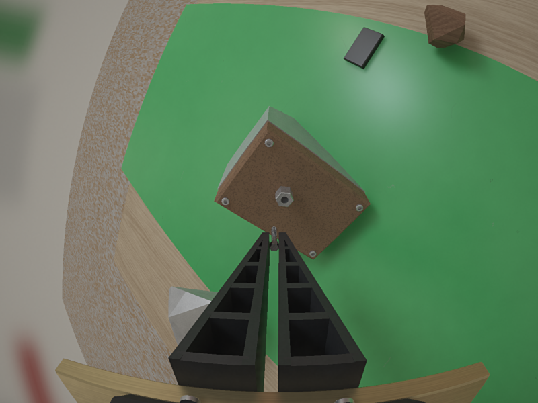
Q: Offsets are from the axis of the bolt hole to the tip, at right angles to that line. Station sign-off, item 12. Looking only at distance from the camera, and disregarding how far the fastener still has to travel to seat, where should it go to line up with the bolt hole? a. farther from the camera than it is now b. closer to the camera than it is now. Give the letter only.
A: b
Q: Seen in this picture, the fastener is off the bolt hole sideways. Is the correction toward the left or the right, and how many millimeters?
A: Toward the right, 6.0 mm
